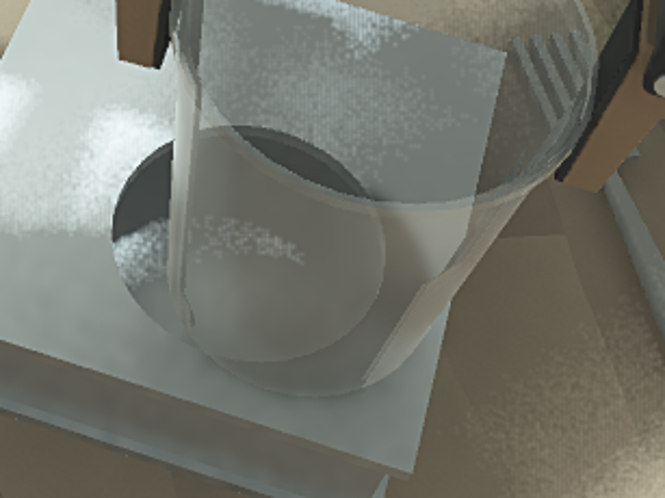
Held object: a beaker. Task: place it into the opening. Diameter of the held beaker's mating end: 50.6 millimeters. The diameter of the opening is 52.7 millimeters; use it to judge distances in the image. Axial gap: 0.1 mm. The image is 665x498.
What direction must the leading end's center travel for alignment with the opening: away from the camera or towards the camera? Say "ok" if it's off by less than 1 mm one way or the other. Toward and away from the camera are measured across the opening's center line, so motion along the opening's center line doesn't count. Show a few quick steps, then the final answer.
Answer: Leading end at [300, 273], opening at [249, 237]
Gap along the axis ≈ 0.1 mm
Pushed straight in, it lands at [300, 274]
Its miss has a component of 19.8 px towards the camera
Scale that way ≈ 4.47 px/mm
Offset = 19.8 / 4.47 = 4.4 mm
Final answer: Away
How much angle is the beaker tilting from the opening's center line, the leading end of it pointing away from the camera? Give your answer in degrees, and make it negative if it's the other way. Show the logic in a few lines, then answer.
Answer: If it were straight, the beaker would be seen about 32° from end-on
It's seen about 32° from end-on
Its tail end leans 32 - 32 = 0°
Final answer: 0
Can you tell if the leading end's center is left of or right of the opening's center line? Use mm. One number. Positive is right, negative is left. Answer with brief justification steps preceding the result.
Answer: Leading end at [300, 273], opening at [249, 237]
Gap along the axis ≈ 0.1 mm
Pushed straight in, it lands at [300, 274]
Its miss has a component of 59.3 px right
Scale that way ≈ 5.3 px/mm
Offset = 59.3 / 5.3 = 11.2 mm
Final answer: +11.2
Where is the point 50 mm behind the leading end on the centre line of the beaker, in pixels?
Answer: [356, 116]
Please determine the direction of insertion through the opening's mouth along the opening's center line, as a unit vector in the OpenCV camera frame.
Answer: [-0.11, 0.55, 0.83]
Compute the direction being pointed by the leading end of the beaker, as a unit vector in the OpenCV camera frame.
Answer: [-0.11, 0.55, 0.83]
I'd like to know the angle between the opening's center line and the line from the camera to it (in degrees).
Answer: 33°
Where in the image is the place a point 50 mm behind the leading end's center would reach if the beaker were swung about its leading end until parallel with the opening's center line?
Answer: [356, 116]
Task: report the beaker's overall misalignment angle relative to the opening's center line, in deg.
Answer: 0°
